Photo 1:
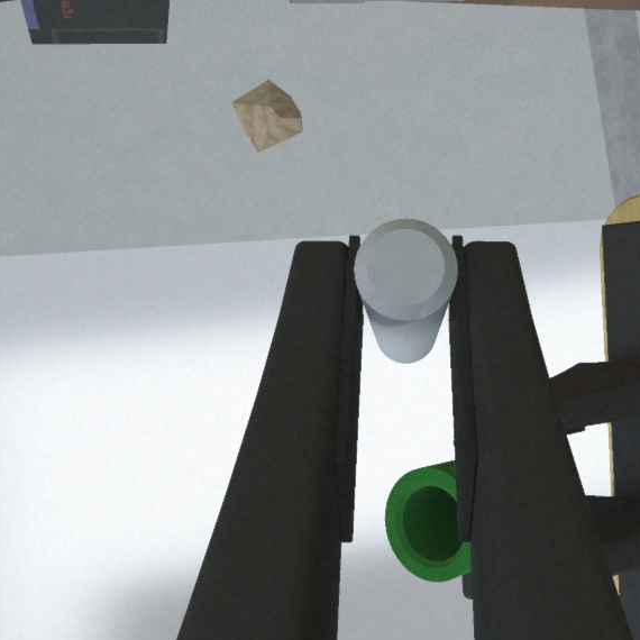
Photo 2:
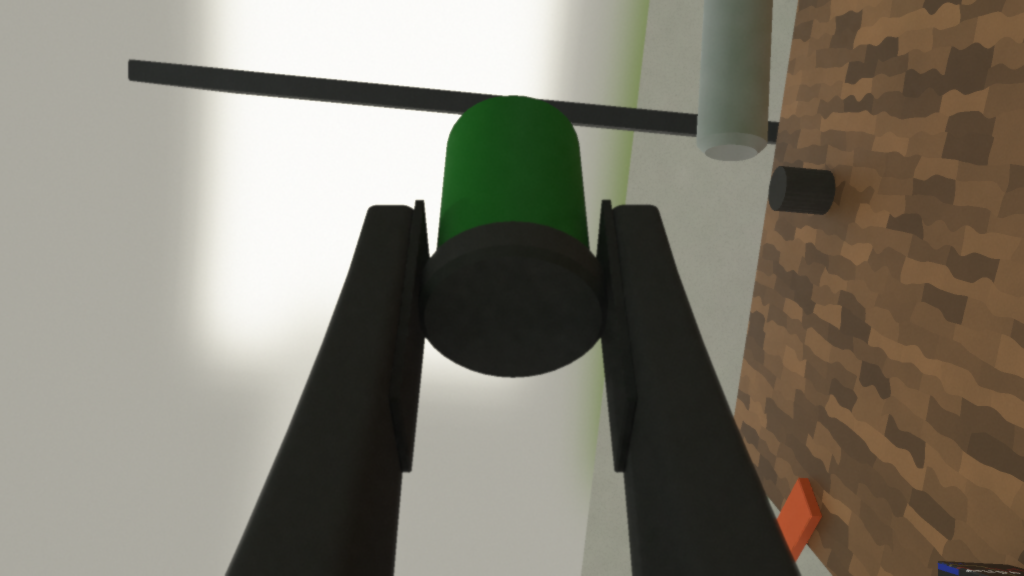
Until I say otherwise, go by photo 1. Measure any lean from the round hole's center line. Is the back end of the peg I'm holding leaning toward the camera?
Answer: Yes.
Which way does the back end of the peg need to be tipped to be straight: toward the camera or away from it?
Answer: The back end needs to be tipped away from the camera.
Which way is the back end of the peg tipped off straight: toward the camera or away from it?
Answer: The back end is tipped toward the camera.
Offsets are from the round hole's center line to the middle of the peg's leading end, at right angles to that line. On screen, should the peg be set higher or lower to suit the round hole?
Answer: lower
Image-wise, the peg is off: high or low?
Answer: High
